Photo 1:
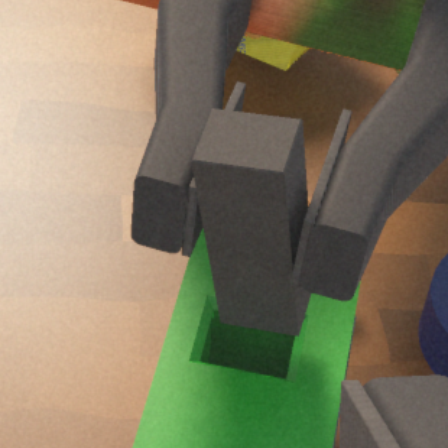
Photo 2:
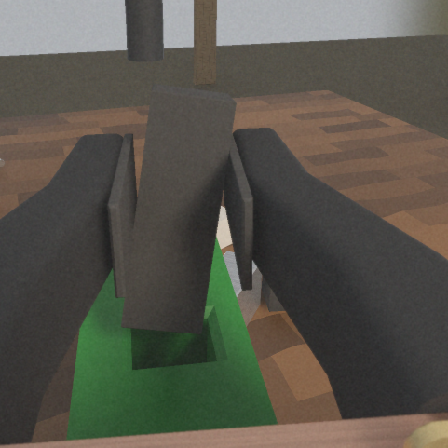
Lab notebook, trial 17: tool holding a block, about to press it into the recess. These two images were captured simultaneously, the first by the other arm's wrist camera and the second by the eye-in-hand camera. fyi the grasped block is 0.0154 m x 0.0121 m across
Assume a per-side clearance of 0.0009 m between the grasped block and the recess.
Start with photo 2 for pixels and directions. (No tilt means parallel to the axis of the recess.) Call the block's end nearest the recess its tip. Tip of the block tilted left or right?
Left
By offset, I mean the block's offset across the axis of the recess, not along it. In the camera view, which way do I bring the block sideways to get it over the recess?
To the right
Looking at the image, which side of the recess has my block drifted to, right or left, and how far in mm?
Left, 2.1 mm
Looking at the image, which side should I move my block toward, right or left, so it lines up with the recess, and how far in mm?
Right, 2.1 mm
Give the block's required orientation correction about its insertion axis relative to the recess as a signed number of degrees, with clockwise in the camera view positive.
-5°
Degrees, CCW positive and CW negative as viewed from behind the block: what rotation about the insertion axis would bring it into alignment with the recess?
5°
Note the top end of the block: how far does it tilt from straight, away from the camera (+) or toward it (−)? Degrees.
7°
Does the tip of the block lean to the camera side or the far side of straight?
It leans to the camera side, by 7°.
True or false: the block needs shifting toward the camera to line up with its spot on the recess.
False
